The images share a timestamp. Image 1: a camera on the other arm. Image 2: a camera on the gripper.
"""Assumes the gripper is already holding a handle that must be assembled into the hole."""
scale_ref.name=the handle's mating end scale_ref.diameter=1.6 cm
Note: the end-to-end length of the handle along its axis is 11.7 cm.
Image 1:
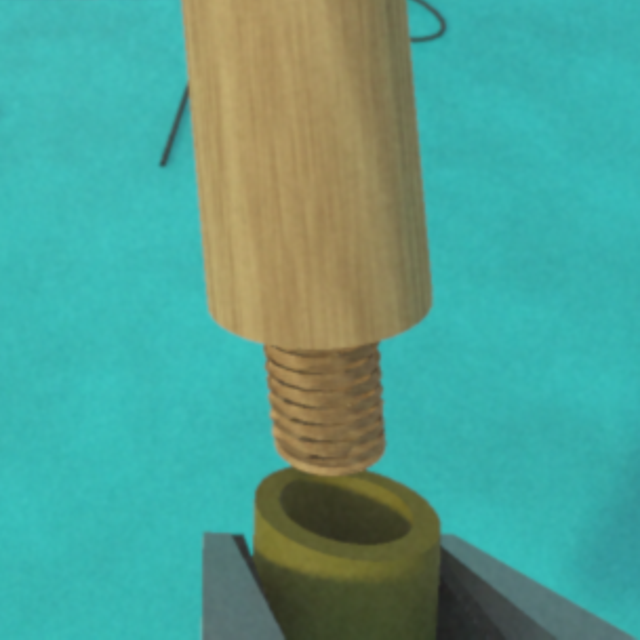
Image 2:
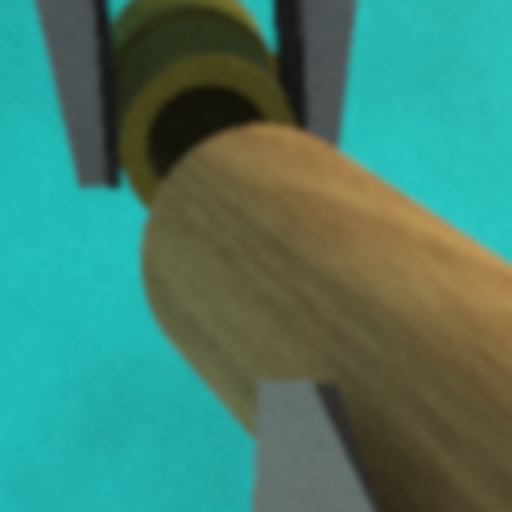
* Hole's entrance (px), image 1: (344, 507)
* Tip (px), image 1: (329, 444)
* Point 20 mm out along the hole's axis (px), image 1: (350, 363)
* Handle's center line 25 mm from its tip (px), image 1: (314, 282)
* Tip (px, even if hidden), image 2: (218, 213)
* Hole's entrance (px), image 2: (209, 147)
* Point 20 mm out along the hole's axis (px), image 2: (223, 197)
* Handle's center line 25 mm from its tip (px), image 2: (268, 258)
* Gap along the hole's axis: 5 mm
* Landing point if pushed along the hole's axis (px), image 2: (214, 200)
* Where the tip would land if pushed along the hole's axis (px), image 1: (327, 479)

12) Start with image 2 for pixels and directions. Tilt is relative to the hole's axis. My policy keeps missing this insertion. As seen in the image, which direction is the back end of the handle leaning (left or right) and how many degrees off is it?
Right, 10 degrees

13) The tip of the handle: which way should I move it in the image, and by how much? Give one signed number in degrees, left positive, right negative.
-10°

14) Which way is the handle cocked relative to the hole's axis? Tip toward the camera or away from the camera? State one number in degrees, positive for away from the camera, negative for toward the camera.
5

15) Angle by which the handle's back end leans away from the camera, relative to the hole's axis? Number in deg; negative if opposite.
-5

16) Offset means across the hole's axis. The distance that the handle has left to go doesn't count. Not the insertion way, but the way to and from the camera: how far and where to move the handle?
7 mm closer to the camera

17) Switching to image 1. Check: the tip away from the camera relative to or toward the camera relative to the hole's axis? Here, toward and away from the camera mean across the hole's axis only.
Away

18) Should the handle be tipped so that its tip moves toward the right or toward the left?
Its tip should move toward the left.

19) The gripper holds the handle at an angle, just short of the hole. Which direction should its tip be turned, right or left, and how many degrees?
Left, 6 degrees
